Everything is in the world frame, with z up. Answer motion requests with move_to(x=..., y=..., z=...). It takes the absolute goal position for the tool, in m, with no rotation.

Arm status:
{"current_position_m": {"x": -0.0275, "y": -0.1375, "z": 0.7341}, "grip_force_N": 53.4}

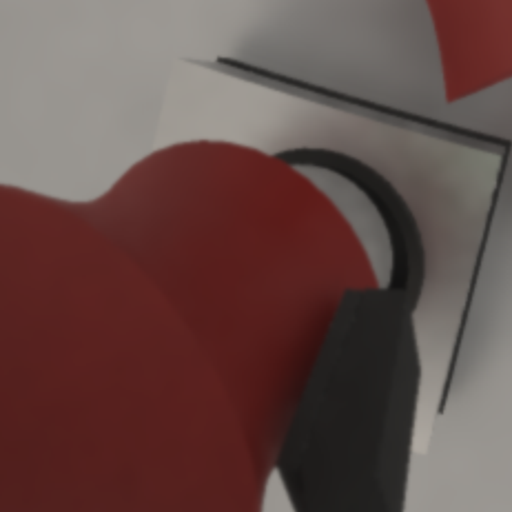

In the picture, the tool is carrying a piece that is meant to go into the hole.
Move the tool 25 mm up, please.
move_to(x=-0.0275, y=-0.1375, z=0.7591)
